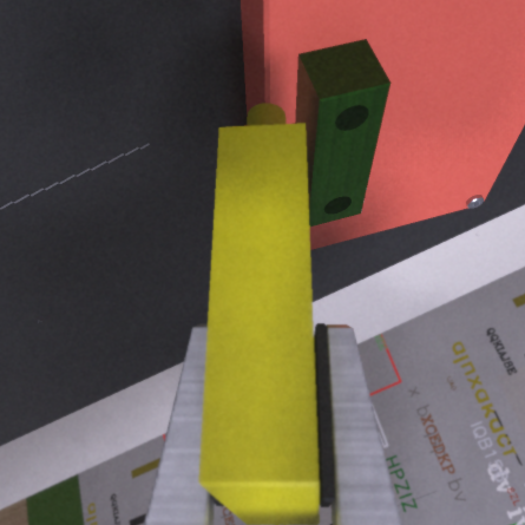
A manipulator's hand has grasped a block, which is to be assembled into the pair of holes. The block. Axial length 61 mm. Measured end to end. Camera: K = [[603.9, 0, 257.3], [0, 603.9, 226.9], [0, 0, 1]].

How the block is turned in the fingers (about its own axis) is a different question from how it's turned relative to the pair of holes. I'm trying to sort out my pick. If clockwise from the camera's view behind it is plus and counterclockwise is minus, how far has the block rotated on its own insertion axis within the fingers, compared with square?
-4°

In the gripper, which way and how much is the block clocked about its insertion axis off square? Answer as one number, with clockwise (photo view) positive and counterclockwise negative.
-4°

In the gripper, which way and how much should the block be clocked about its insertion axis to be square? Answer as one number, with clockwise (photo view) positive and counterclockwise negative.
4°

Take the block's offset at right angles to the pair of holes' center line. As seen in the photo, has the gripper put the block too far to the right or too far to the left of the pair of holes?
It has put it too far to the left.

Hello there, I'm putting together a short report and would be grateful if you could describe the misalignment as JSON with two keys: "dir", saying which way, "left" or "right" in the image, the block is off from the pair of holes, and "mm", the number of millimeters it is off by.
{"dir": "left", "mm": 13.9}

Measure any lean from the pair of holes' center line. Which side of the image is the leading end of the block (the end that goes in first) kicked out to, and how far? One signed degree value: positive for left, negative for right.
-16°

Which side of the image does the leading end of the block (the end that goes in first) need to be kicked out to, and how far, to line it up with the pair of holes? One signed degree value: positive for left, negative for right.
16°

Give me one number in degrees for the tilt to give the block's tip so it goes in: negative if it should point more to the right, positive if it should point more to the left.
+16°

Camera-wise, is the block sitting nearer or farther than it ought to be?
nearer

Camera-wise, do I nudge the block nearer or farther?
farther

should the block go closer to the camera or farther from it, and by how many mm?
farther from the camera, 18.0 mm

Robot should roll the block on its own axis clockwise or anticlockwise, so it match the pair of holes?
clockwise

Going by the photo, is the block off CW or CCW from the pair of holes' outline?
It's off 4° CCW.
